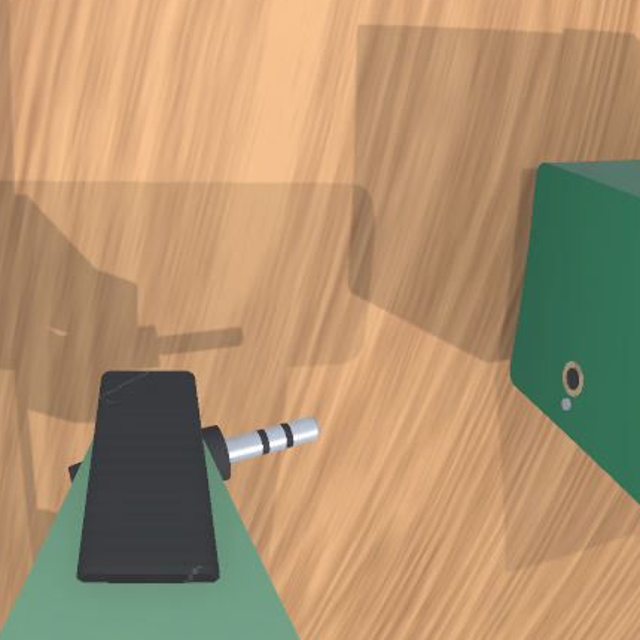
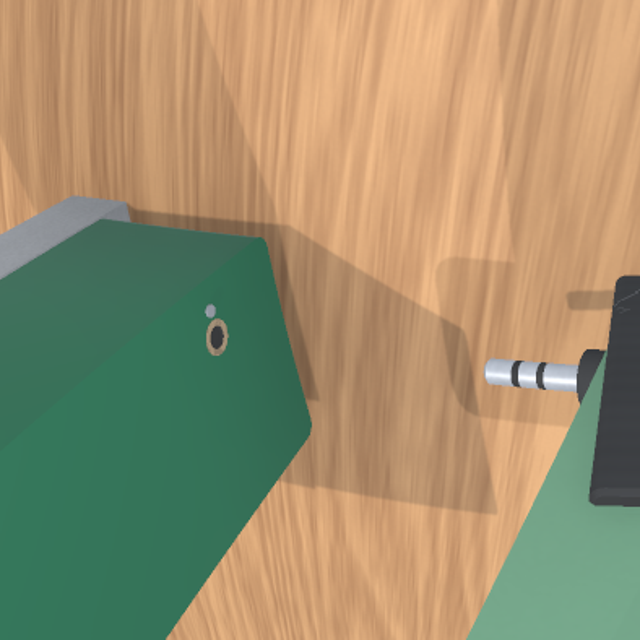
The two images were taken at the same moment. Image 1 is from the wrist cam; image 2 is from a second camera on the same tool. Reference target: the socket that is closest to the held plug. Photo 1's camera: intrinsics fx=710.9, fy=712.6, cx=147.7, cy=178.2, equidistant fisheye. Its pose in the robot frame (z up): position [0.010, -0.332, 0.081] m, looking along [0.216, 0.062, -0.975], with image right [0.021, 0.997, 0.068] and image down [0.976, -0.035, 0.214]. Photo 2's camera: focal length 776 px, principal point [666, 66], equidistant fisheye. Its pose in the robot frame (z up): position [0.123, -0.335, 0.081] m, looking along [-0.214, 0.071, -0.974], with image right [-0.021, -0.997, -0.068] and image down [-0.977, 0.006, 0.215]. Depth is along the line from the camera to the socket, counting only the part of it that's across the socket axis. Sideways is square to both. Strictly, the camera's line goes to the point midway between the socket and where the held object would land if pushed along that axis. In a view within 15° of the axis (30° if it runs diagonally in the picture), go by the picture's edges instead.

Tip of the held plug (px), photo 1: [316, 427]
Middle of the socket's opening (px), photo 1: [572, 378]
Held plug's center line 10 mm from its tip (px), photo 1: [249, 445]
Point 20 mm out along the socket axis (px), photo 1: [469, 397]
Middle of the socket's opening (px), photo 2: [216, 337]
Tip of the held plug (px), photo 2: [487, 370]
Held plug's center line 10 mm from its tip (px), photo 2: [557, 377]
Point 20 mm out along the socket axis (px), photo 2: [327, 355]
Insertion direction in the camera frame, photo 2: [-1.00, 0.01, 0.07]
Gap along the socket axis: 45 mm
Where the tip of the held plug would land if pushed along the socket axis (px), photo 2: [212, 334]
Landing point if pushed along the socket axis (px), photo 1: [574, 386]
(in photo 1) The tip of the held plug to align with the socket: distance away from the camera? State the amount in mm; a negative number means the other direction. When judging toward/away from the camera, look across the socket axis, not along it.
0
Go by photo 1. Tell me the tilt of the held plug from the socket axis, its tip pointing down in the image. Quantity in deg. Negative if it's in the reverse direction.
-9
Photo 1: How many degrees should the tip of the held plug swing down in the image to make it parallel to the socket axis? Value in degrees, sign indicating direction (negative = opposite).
9
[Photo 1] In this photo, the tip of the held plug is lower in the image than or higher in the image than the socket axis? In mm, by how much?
Lower, 1 mm
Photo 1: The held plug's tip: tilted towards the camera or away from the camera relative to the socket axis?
Away
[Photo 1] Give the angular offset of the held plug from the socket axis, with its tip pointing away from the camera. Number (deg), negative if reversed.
5
